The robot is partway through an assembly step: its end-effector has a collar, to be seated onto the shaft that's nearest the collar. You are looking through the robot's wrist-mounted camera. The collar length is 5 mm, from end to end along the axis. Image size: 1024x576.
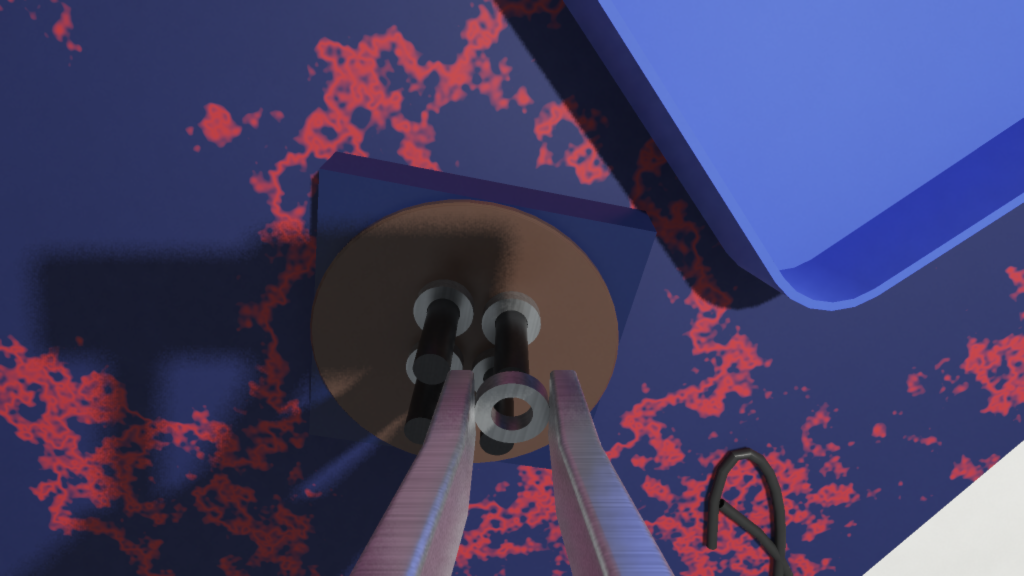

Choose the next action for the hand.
It's lined up and straight, so guide it straight on.
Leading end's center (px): [511, 400]
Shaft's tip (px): [511, 382]
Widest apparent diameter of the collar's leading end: 73 px
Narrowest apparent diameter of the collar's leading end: 58 px
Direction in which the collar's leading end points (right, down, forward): [0.00, -0.46, 0.89]
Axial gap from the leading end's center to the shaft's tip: 7.6 mm
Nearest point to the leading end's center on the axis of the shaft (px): [511, 400]
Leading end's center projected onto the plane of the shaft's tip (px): [511, 381]
